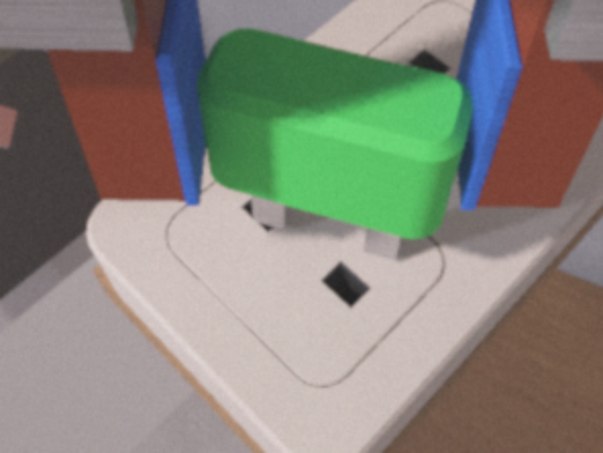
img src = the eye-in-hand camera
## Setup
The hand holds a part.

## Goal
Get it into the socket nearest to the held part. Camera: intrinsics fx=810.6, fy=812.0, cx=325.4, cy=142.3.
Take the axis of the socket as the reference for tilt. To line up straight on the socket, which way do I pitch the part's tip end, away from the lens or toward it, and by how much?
Away from the lens, 4°
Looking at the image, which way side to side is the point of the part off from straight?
Left
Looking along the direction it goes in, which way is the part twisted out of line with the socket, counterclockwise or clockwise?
It's twisted 27° counterclockwise out of line.
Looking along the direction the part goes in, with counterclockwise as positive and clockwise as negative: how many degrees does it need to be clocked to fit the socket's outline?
-27°
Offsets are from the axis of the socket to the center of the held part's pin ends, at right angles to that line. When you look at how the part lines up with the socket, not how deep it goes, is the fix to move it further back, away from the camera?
No
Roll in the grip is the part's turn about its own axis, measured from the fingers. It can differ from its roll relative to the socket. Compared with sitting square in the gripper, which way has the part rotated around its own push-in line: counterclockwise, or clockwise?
It has rotated clockwise, by 17 degrees.
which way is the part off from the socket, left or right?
right
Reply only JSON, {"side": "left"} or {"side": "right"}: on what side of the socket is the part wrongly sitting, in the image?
{"side": "right"}
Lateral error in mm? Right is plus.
4.3 mm
